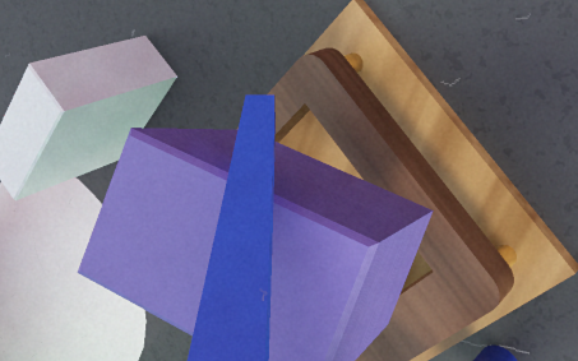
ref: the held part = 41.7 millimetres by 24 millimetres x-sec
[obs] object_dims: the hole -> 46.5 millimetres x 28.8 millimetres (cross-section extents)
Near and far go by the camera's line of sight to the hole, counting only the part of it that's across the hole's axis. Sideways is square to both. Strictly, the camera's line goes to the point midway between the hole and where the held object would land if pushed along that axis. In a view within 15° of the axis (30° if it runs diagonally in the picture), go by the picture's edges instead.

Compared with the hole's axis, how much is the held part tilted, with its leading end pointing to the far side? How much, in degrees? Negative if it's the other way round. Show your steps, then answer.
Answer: If it were straight, the held part would be seen about 44° from end-on
It's seen about 19° from end-on
Its back end leans 44 - 19 = 25° to the near side, so its leading end points to the far side
Answer: 25

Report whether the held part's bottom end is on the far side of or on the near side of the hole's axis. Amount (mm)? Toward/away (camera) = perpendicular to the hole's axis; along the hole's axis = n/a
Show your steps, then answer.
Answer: Leading end at [317, 223], hole at [330, 216]
Gap along the axis ≈ 17.9 mm
Pushed straight in, it lands at [364, 192]
Its miss has a component of 41.2 px to the near side
Scale that way ≈ 3.33 px/mm
Offset = 41.2 / 3.33 = 12.4 mm
Answer: Near side, 12.4 mm

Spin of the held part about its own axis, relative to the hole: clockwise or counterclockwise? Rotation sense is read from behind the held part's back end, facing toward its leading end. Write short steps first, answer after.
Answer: Across its leading end, its midline runs from [297, 272] to [336, 172]
Matched to the hole, that would run from [276, 254] to [358, 190]
So it's rolled about 30° counterclockwise
Answer: Counterclockwise

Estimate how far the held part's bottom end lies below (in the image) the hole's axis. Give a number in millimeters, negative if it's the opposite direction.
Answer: -0.5
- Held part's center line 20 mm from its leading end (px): [282, 235]
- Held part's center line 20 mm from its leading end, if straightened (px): [253, 264]
